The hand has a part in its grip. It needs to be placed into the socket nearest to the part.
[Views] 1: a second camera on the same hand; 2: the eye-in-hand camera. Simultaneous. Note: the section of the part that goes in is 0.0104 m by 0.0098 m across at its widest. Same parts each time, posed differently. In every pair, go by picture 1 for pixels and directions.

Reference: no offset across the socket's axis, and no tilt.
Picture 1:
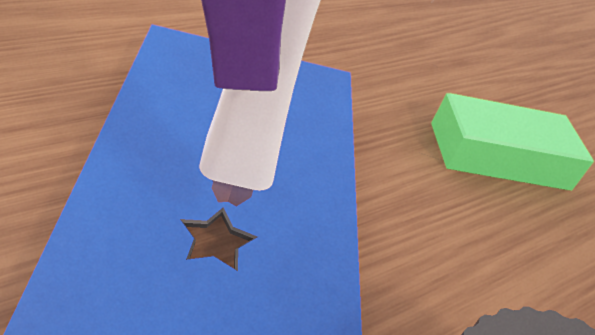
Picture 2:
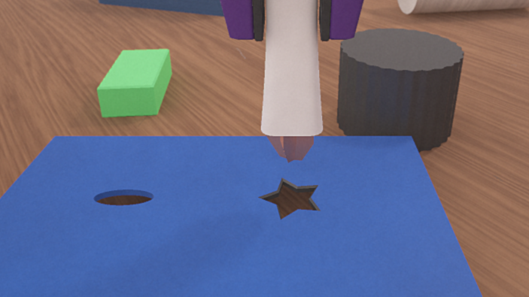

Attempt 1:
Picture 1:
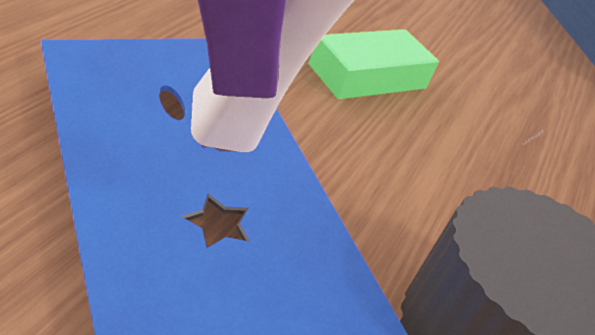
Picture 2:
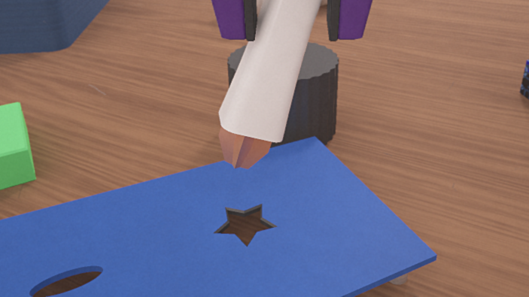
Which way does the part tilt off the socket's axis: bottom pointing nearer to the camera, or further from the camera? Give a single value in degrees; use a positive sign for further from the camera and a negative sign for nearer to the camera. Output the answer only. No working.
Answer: 19

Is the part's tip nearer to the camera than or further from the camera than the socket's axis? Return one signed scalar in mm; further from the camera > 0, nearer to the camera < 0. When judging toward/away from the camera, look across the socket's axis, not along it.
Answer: 0.2

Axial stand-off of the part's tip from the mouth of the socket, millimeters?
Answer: 19.8 mm

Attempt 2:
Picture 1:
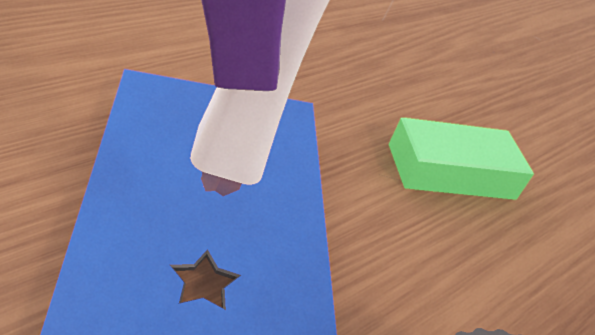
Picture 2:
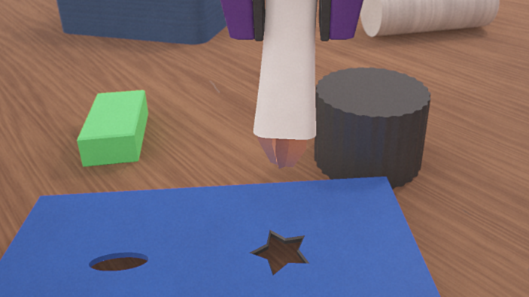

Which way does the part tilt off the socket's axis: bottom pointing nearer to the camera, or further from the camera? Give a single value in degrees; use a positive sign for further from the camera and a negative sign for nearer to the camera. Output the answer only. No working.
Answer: 3

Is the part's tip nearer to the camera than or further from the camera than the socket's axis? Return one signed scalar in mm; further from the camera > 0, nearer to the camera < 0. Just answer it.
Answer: -0.8

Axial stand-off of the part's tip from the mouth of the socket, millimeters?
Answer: 26.6 mm

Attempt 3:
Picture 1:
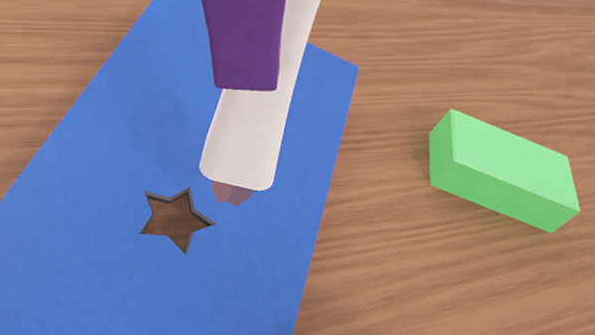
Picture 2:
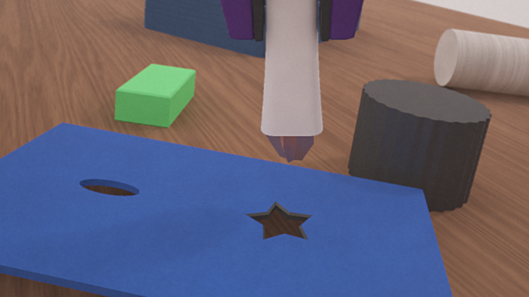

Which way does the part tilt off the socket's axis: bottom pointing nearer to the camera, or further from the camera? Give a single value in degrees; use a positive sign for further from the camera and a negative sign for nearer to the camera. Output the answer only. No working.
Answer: -6

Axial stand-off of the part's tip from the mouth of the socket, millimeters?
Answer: 11.8 mm

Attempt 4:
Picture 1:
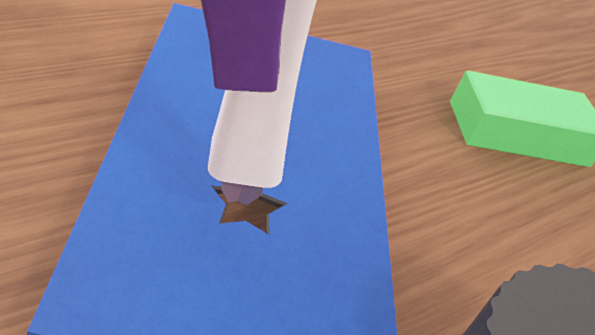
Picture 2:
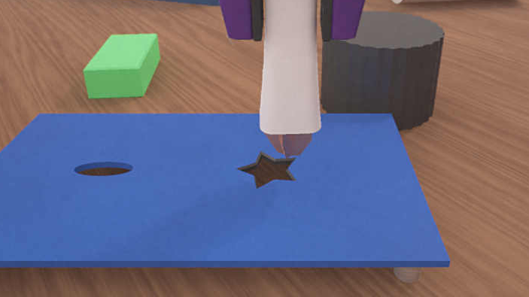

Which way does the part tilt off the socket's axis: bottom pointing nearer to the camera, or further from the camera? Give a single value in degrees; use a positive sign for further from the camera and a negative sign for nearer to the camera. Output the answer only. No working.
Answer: 1

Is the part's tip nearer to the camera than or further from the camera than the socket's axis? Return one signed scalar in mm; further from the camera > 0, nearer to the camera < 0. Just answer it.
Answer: -4.8

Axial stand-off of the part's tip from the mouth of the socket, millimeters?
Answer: 6.2 mm

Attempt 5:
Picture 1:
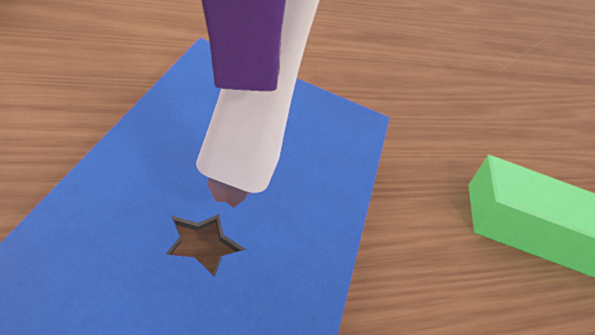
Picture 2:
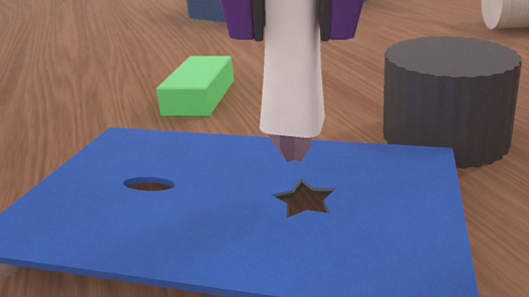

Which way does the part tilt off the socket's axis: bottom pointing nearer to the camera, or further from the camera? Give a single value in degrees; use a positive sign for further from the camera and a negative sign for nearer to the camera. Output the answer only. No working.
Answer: 3

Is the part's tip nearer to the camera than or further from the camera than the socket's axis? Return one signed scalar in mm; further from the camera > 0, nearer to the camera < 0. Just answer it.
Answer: 2.3

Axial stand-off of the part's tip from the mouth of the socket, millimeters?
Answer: 9.5 mm
